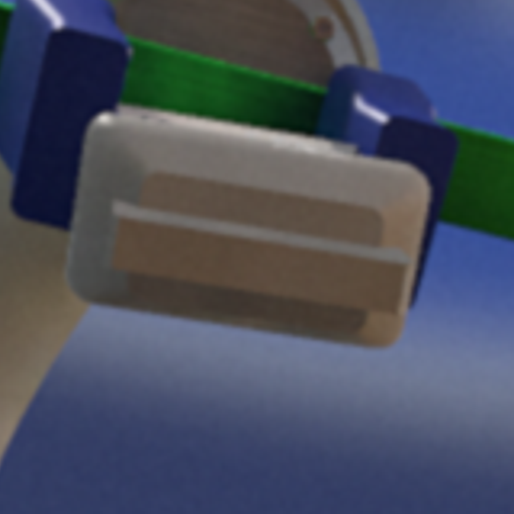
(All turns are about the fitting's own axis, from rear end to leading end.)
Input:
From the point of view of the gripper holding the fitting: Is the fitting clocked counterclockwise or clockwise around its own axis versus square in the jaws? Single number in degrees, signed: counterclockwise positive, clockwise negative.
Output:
-5
